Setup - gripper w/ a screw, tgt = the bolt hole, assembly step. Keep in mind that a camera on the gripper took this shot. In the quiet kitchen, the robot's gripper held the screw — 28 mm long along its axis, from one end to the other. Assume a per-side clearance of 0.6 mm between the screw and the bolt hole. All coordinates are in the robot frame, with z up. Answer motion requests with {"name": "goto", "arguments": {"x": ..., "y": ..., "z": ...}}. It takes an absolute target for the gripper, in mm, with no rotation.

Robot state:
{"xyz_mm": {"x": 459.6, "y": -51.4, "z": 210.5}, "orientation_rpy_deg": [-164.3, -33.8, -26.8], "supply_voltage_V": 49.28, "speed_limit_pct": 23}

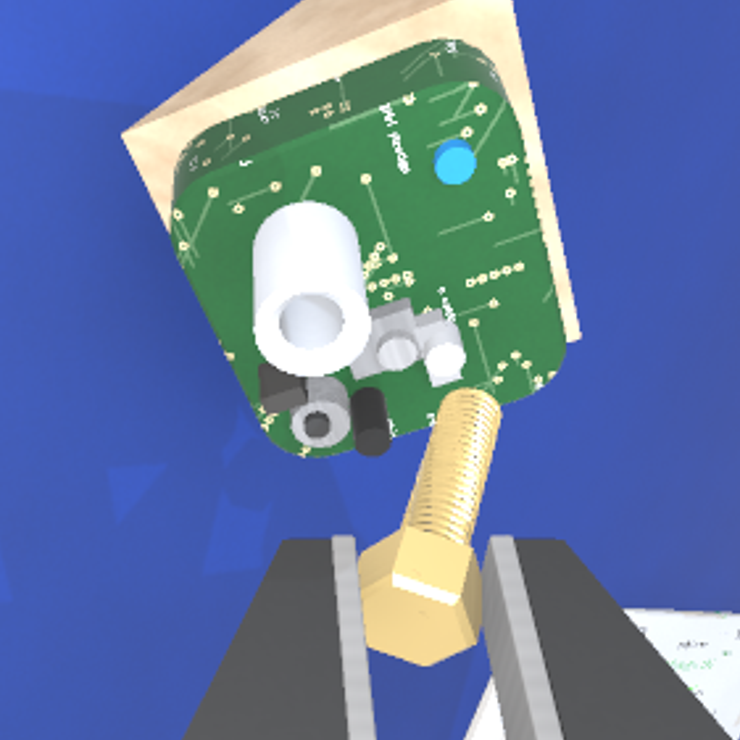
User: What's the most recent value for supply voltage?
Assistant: 49.28 V
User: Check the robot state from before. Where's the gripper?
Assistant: {"x": 459.6, "y": -51.4, "z": 210.5}
